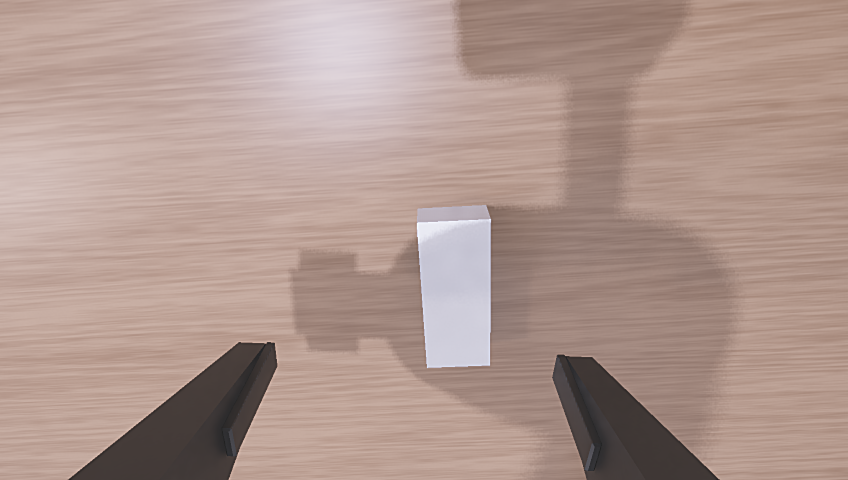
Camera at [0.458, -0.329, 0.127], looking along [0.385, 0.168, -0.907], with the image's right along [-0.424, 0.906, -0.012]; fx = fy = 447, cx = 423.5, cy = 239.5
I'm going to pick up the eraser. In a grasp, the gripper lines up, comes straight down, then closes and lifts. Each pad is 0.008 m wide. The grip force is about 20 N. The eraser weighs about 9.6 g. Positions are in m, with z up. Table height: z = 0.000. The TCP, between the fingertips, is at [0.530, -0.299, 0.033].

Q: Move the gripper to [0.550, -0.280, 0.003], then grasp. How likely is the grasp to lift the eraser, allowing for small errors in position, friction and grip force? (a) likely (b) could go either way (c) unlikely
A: b
